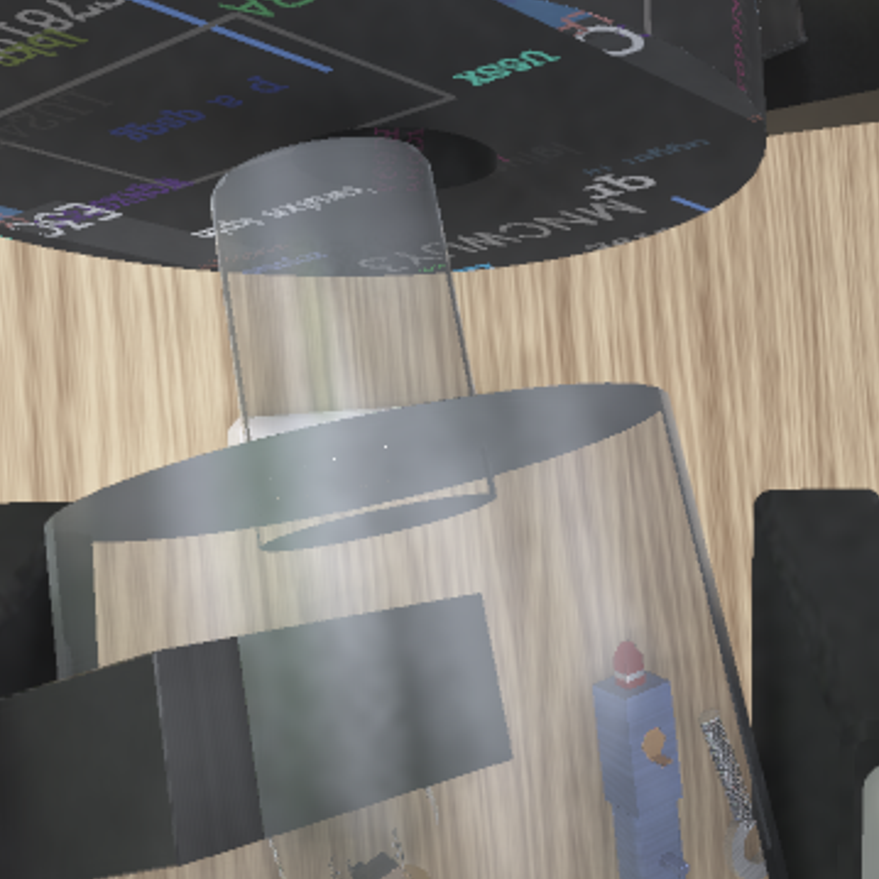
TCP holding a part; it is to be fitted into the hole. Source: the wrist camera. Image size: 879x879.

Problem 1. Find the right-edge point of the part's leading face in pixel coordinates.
[422, 160]
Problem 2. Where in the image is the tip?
[320, 177]
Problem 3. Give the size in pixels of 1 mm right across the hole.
15.5
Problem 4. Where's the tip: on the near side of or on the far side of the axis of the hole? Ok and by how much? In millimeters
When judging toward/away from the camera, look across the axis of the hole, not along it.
Near side, 6 mm
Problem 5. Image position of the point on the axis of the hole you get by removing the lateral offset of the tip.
[395, 207]
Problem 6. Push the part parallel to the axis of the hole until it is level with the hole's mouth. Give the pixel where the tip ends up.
[322, 127]
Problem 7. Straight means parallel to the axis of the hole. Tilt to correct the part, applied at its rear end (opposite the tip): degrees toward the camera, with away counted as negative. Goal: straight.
-1.9°
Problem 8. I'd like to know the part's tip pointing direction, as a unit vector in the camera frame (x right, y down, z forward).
[-0.22, -0.91, 0.35]
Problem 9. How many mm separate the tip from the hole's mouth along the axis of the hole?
3 mm
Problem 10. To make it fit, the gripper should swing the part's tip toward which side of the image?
Right
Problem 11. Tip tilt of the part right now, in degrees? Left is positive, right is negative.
+11.5°
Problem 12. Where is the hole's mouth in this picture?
[396, 161]
